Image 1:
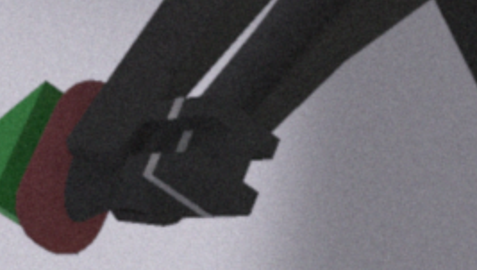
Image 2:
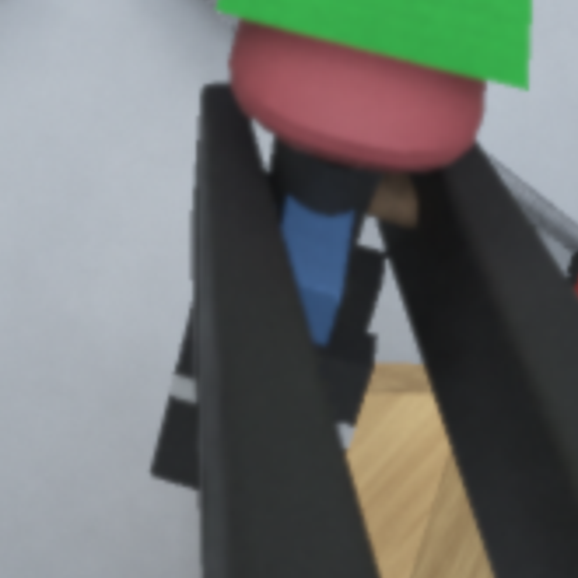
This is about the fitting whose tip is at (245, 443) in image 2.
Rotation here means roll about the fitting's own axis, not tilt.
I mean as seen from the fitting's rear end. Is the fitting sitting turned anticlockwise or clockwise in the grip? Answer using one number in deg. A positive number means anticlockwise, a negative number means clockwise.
-18
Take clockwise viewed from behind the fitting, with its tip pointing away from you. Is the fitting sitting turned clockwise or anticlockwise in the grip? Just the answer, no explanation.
clockwise
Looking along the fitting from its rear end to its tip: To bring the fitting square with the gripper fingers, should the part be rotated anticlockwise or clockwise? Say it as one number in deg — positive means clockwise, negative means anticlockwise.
-18
